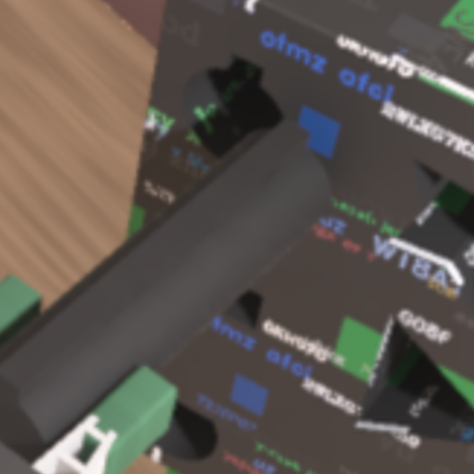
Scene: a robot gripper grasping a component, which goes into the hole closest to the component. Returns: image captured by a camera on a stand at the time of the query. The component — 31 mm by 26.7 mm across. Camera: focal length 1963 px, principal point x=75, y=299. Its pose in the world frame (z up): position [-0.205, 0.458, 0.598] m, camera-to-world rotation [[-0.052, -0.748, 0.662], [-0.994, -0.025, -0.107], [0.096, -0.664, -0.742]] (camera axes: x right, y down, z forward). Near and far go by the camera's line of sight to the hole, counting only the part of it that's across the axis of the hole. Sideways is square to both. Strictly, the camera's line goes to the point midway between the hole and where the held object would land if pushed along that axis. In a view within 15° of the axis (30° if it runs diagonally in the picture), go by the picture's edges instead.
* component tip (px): x=284, y=177
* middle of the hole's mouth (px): x=234, y=119
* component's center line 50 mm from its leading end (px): x=157, y=291
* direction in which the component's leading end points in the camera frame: [0.63, -0.54, 0.56]
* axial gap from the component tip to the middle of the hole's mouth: 4.2 mm
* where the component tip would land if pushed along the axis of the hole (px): x=292, y=168
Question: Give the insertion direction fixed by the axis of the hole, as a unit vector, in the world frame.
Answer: [0.81, -0.59, 0.00]
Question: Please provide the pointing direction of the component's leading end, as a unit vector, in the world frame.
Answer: [0.74, -0.67, 0.00]
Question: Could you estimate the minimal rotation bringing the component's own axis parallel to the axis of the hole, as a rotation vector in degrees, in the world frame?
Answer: [0, 0, 6]
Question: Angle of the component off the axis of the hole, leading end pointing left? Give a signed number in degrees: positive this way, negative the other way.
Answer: -6
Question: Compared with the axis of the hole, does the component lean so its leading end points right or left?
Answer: right
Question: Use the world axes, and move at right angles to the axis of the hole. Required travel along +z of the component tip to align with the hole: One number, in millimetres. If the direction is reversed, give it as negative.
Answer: +5.7
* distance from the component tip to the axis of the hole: 18.2 mm
